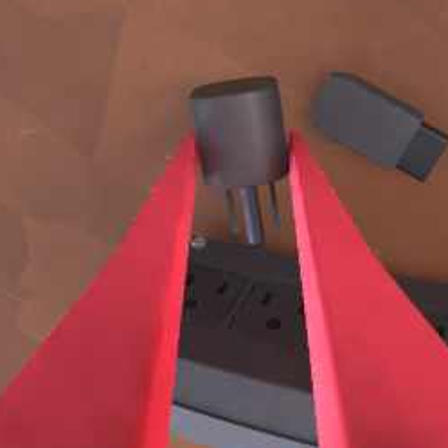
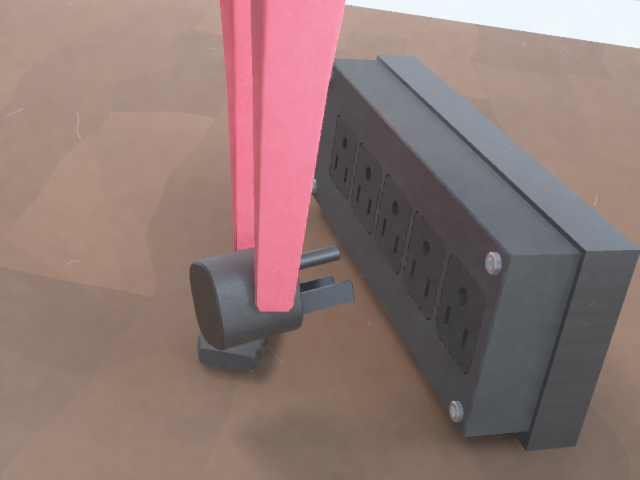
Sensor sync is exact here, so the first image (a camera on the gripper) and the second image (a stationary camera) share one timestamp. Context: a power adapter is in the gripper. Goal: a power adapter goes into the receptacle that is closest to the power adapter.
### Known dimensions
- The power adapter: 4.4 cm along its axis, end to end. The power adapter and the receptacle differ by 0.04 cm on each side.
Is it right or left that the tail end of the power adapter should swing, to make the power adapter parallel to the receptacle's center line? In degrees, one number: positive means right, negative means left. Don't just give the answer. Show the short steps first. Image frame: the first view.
Tip at (257, 234)
30 mm back along its center line: (241, 136)
If it were straight, that would be at (255, 141)
The difference has a component of 14.2 px left
At about 3.64 px/mm, that's 14.2 / 3.64 = 3.9 mm
Its tail end leans asin(3.9 / 30) = 7° that way, so its tip points right
Answer: 7

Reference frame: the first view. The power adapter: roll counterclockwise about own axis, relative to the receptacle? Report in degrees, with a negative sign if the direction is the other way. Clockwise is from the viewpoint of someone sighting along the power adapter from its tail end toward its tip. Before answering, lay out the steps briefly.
Across its tip, its midline runs from (233, 237) to (281, 230)
Matched to the receptacle, that would run from (235, 233) to (279, 234)
So it's rolled about 22° counterclockwise
Answer: 22

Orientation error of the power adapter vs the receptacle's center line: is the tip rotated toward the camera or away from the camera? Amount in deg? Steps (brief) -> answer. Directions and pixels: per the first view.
If it were straight, the power adapter would be seen about 56° from end-on
It's seen about 67° from end-on
Its tail end leans 67 - 56 = 11° away from the camera, so its tip points toward the camera
Answer: 11° toward
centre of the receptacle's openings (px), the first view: (280, 312)
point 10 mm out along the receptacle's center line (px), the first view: (280, 288)
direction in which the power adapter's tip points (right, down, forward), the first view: [0.15, 0.95, 0.25]
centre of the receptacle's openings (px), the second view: (422, 264)
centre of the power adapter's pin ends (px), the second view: (340, 271)
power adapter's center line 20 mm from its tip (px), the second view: (281, 286)
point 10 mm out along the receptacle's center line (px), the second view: (394, 265)
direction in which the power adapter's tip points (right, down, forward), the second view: [0.89, -0.21, 0.39]
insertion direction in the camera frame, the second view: [0.95, -0.02, 0.30]
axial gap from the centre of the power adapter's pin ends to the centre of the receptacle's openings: 30.7 mm
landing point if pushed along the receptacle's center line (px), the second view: (431, 268)
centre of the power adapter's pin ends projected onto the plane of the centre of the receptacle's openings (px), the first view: (258, 312)

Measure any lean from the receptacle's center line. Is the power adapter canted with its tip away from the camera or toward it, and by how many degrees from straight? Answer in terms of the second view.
Tip away from the camera, 6°

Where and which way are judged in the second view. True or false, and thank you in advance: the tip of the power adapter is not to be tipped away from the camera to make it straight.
True
